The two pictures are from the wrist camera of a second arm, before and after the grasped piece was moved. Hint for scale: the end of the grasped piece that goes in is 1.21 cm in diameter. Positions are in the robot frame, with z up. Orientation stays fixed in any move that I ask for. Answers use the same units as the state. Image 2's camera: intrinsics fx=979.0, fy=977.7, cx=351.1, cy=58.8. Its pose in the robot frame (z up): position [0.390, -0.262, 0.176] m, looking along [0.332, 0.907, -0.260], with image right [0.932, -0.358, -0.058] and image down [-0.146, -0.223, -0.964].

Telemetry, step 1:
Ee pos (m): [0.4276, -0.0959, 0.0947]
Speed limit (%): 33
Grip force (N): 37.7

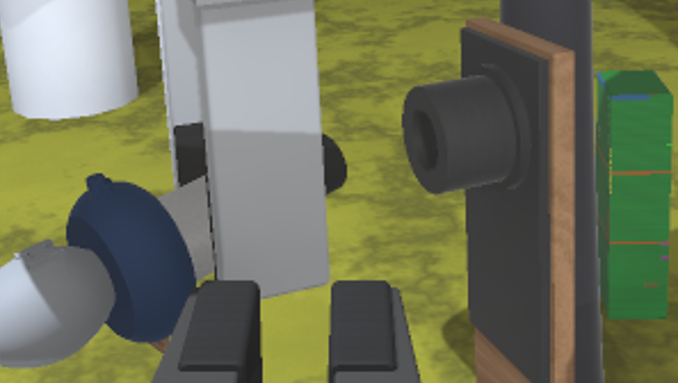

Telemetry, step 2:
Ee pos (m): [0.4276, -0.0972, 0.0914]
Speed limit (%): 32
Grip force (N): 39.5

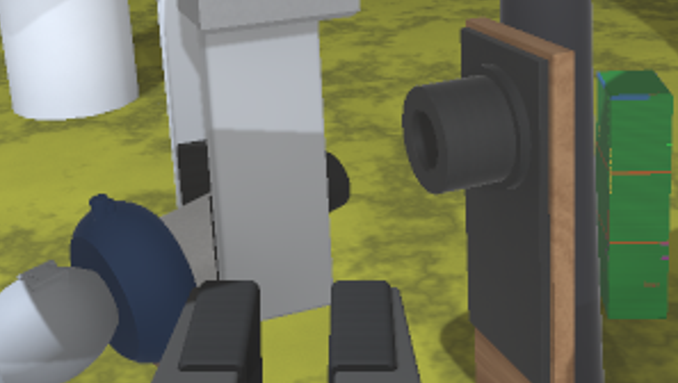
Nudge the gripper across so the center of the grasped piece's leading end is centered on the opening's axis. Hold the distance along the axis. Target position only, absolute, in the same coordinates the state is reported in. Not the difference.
[0.4276, -0.0923, 0.0934]
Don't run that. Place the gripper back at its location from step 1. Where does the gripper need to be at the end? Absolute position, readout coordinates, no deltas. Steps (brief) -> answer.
Now at [0.4276, -0.0972, 0.0914]
Move by [0.0000, 0.0013, 0.0033]
x: 0.4276 + 0.0000 = 0.4276
y: -0.0972 + 0.0013 = -0.0959
z: 0.0914 + 0.0033 = 0.0947
Answer: [0.4276, -0.0959, 0.0947]
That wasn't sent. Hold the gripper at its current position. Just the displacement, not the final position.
[0.0000, 0.0000, 0.0000]
